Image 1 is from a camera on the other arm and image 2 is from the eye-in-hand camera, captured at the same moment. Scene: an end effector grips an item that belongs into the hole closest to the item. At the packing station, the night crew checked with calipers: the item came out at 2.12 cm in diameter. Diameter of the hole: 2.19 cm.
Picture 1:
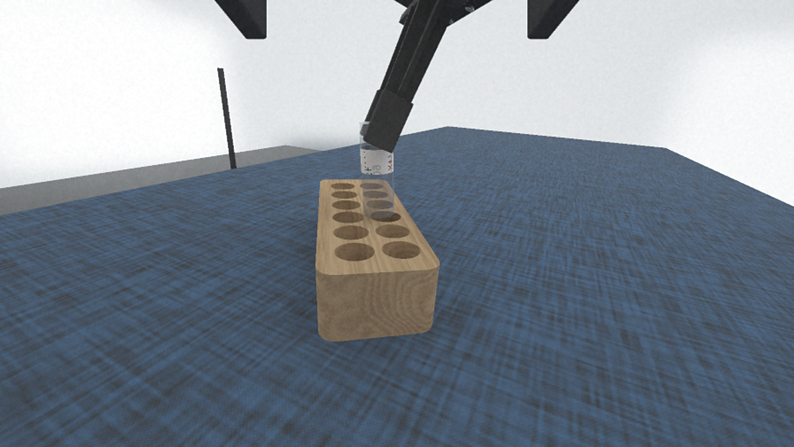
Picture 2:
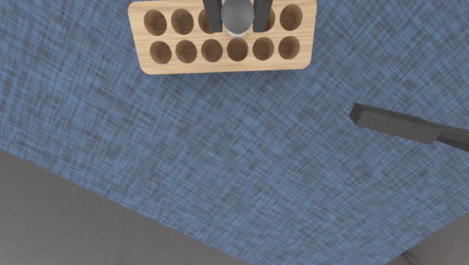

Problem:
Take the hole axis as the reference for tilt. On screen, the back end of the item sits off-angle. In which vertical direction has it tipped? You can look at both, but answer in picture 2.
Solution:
Down
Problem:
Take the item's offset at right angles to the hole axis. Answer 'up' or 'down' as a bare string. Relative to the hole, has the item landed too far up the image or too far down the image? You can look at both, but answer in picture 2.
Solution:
down
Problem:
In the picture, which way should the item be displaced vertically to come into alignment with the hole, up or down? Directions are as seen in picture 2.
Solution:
Up
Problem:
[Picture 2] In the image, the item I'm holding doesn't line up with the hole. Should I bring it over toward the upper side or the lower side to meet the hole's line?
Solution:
upper
